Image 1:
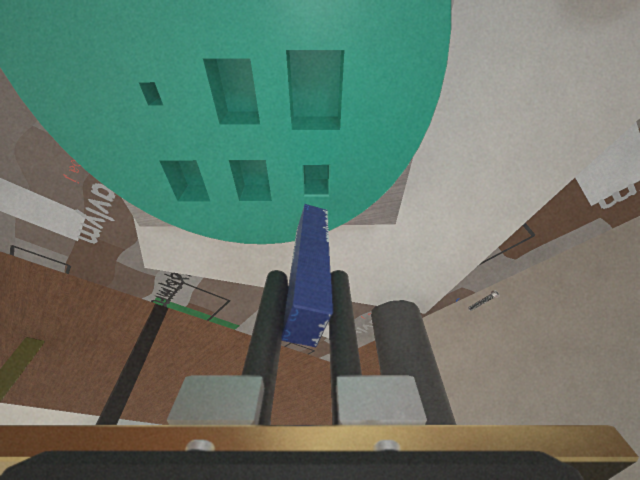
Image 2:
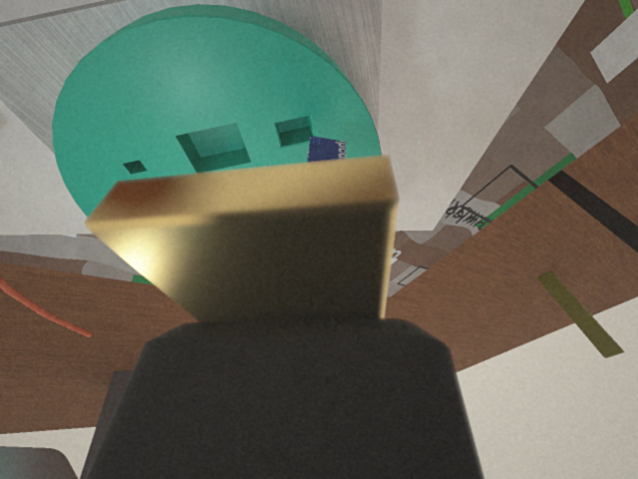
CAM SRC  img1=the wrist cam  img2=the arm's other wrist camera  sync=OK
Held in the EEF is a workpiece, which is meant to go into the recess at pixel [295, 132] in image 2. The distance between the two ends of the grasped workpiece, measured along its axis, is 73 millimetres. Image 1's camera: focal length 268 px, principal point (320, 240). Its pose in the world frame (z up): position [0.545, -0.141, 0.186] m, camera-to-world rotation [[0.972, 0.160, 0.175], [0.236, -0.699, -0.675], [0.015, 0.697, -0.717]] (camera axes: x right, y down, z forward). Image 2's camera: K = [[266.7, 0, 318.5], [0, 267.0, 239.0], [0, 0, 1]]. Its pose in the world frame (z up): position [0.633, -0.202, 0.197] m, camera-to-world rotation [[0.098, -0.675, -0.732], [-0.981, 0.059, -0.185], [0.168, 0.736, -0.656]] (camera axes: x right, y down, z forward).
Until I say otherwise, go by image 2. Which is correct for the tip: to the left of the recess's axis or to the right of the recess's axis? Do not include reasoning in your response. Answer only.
Right

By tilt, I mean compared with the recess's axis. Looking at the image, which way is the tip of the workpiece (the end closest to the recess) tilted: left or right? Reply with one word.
right

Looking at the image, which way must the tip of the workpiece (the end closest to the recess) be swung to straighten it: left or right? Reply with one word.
left

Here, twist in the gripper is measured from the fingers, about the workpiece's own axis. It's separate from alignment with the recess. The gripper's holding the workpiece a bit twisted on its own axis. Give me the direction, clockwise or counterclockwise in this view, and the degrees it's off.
Clockwise, 17°

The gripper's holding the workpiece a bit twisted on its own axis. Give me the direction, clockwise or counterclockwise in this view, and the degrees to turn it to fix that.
Counterclockwise, 17°

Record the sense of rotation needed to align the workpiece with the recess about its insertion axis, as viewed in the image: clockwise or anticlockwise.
anticlockwise

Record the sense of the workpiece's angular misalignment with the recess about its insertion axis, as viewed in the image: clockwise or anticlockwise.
clockwise

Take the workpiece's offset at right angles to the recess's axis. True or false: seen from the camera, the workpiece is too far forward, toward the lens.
False

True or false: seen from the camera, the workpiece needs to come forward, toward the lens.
True

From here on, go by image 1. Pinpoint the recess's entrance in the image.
(316, 181)

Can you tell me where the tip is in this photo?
(311, 220)

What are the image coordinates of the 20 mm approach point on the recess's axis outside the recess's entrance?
(316, 202)

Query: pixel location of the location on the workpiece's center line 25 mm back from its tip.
(310, 245)

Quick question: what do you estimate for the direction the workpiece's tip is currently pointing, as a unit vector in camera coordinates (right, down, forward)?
[0.00, -0.53, 0.85]

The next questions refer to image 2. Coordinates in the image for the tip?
(325, 149)

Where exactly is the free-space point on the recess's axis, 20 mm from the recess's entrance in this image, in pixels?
(300, 151)

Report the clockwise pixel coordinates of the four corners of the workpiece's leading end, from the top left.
(311, 136), (344, 141), (339, 161), (308, 156)

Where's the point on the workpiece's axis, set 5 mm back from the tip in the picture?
(325, 154)

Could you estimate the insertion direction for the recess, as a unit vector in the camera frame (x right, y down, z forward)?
[-0.17, -0.74, 0.66]

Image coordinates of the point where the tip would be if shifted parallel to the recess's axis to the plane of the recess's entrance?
(319, 132)

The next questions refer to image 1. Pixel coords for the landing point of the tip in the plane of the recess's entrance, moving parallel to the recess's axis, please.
(311, 200)

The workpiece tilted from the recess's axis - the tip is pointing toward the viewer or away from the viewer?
Away
